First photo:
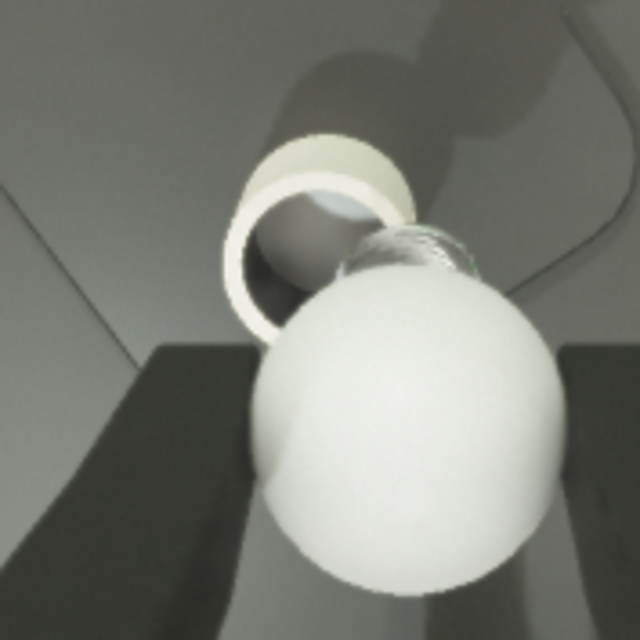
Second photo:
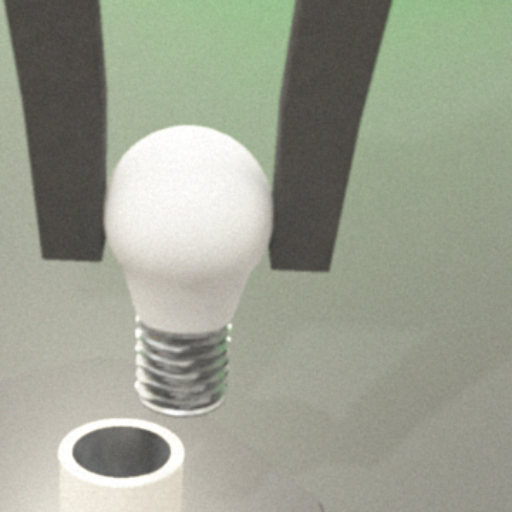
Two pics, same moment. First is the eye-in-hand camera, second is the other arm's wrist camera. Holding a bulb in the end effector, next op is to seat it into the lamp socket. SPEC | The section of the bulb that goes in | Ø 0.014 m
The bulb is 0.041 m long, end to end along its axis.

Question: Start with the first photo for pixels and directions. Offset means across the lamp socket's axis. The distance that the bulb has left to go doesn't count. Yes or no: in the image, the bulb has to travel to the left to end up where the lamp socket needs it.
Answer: Yes
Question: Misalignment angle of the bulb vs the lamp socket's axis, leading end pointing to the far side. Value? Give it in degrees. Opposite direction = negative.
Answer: 0.0
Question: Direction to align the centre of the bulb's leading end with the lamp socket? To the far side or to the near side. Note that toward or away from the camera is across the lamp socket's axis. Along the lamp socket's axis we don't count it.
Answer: far side
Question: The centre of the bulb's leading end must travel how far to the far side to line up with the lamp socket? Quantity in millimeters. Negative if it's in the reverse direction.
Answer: 1.4
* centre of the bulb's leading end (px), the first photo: [408, 293]
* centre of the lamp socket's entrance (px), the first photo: [319, 265]
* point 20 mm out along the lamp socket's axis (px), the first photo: [306, 340]
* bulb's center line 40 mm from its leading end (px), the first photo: [408, 493]
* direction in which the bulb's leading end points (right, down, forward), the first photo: [0.00, -0.17, 0.98]
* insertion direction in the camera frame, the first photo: [0.00, -0.17, 0.98]
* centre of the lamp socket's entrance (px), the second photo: [121, 451]
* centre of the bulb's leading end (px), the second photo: [181, 396]
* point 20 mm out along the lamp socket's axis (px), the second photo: [123, 334]
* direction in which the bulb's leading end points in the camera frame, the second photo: [-0.06, 0.88, 0.47]
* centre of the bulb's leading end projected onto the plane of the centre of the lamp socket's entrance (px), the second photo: [178, 450]
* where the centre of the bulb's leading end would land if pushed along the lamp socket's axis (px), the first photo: [408, 259]
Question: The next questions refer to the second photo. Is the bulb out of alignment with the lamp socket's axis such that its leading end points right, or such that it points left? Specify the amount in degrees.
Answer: 0.0 degrees
